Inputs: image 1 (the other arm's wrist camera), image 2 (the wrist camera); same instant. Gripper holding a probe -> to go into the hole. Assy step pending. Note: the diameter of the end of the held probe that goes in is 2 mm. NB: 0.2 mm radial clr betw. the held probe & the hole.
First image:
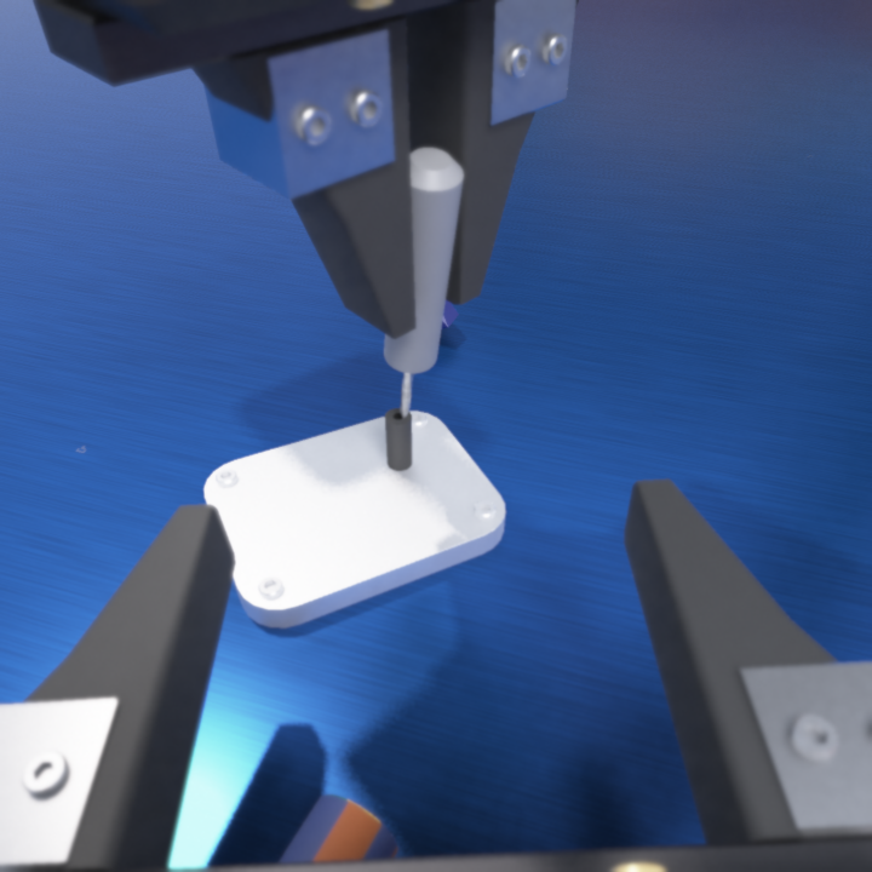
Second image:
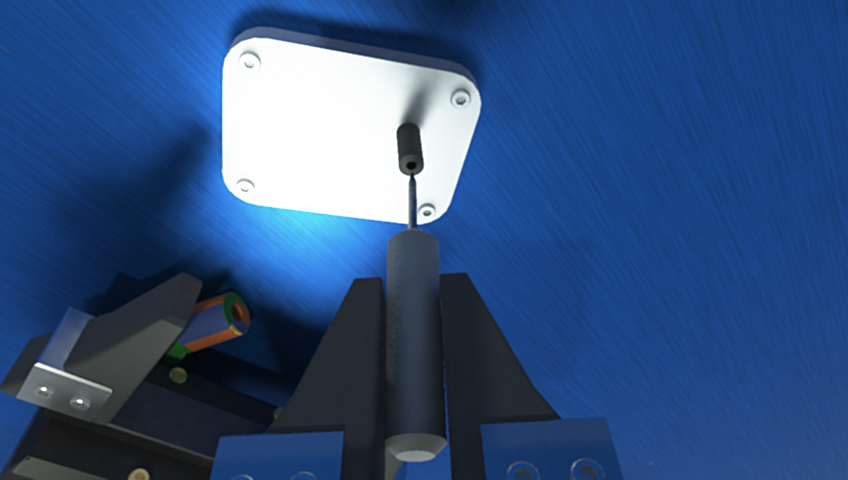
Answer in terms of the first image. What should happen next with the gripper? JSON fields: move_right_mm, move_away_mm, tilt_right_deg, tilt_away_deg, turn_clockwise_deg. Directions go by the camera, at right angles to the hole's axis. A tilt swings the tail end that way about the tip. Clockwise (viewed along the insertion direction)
{"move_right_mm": -1.1, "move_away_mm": 1.2, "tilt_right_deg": -5, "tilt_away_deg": 12, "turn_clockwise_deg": 0}
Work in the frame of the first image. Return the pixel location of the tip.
[403, 419]
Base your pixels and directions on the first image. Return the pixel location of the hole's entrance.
[398, 416]
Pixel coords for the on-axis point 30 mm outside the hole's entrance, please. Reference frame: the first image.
[394, 289]
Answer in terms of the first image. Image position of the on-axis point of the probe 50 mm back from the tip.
[425, 215]
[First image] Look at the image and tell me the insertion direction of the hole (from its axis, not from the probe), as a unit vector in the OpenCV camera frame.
[-0.01, 0.76, 0.65]
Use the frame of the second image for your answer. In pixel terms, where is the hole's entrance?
[411, 165]
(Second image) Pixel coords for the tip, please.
[412, 172]
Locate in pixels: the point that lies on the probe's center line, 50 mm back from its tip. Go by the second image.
[414, 396]
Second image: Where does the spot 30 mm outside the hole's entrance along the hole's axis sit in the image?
[421, 263]
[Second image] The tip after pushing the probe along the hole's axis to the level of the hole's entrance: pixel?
[412, 171]
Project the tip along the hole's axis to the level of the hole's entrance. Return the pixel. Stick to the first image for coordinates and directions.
[403, 419]
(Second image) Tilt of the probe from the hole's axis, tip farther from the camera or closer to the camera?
closer
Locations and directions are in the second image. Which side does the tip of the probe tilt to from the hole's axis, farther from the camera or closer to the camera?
closer
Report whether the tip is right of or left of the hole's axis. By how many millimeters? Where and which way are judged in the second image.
right, 0.1 mm
